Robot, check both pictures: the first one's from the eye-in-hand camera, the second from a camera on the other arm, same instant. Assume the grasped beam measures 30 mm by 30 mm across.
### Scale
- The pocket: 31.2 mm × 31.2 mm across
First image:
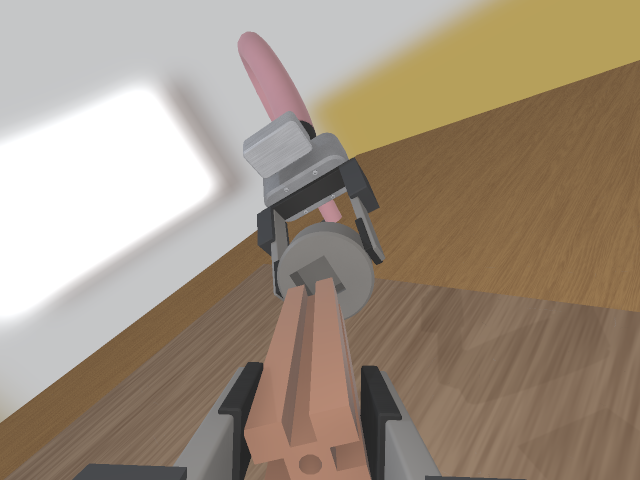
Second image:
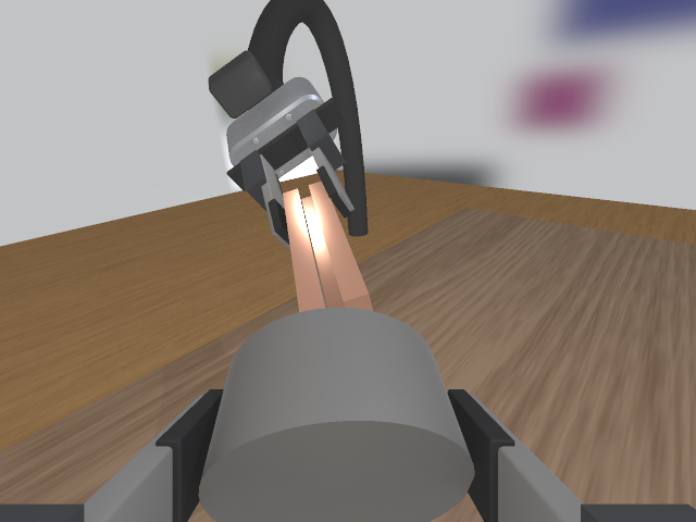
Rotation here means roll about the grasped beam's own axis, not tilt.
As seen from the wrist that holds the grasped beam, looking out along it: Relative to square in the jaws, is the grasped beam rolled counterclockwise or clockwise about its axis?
counterclockwise

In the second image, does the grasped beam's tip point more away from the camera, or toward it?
toward
